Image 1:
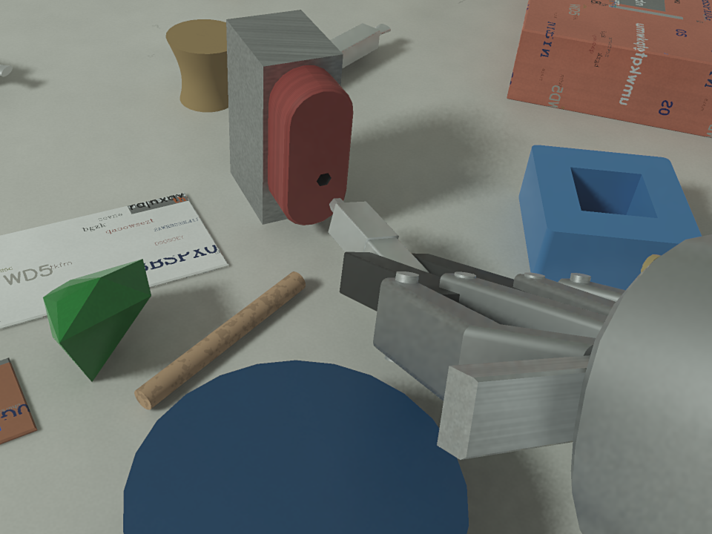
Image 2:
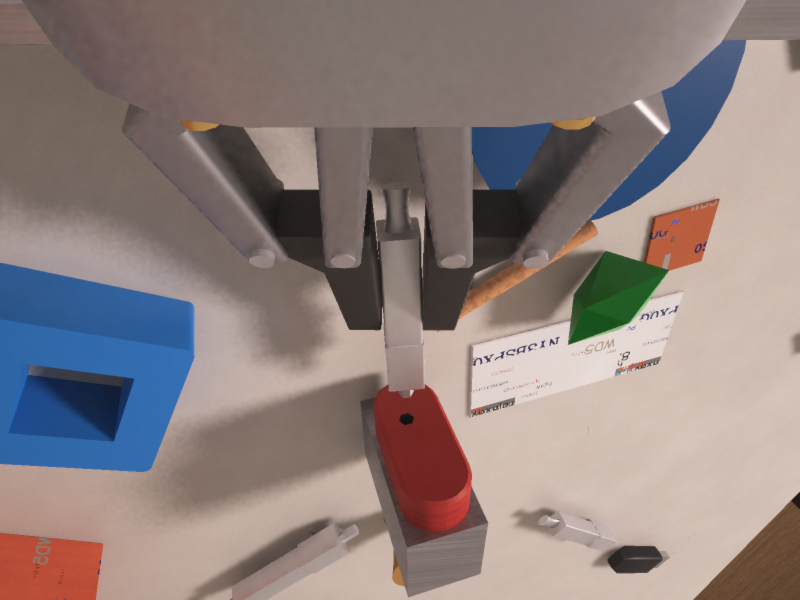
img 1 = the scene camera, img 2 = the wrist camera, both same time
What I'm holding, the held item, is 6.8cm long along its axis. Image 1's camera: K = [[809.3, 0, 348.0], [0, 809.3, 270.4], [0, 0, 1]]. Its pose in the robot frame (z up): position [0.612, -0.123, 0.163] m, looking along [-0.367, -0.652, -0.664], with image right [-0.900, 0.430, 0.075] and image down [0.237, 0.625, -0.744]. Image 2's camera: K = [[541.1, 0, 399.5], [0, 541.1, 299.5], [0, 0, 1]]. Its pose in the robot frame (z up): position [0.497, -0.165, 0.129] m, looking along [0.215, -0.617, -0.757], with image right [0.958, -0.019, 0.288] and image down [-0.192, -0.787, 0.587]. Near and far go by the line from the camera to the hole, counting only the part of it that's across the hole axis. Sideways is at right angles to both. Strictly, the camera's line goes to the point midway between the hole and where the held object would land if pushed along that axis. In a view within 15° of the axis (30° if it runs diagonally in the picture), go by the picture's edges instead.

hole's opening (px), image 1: (323, 179)
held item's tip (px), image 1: (335, 203)
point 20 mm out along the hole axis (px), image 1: (354, 220)
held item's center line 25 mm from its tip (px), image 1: (379, 252)
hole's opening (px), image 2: (406, 419)
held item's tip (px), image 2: (406, 392)
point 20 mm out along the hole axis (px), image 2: (405, 371)
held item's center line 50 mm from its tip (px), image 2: (399, 256)
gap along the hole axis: 9.3 mm
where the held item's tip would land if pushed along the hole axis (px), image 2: (406, 414)
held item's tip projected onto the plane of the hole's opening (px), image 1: (321, 185)
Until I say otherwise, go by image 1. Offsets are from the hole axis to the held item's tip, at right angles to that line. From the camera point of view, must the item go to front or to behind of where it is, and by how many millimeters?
To front, 1.3 mm
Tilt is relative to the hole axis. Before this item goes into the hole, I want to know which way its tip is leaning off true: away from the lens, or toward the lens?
Away from the lens
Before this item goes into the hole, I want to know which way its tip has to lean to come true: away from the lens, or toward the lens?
Toward the lens
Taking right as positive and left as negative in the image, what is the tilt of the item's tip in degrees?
-4°
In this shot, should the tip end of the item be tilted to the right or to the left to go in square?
It should be tilted to the right.
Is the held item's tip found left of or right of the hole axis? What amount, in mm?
left, 1.5 mm
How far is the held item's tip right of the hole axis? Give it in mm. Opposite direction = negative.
-1.5
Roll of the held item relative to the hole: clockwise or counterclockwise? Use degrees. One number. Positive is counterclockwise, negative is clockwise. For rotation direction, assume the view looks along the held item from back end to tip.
-12
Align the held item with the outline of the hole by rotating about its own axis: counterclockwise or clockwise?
counterclockwise
